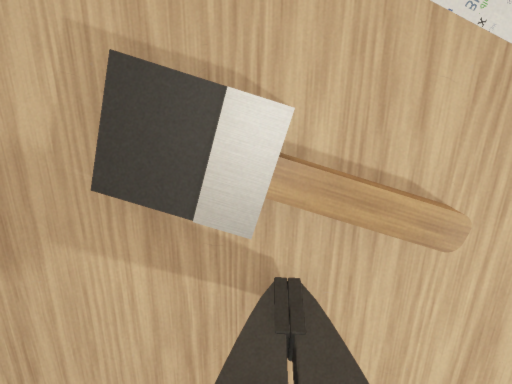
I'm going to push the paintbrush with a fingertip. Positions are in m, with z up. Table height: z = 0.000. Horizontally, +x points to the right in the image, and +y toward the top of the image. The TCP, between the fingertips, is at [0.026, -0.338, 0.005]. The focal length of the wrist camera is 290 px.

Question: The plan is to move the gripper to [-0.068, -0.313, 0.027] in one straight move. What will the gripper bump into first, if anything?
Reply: Nothing

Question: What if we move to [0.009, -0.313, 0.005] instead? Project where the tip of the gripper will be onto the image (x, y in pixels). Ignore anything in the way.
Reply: [250, 245]

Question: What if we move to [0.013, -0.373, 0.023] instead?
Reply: [256, 379]
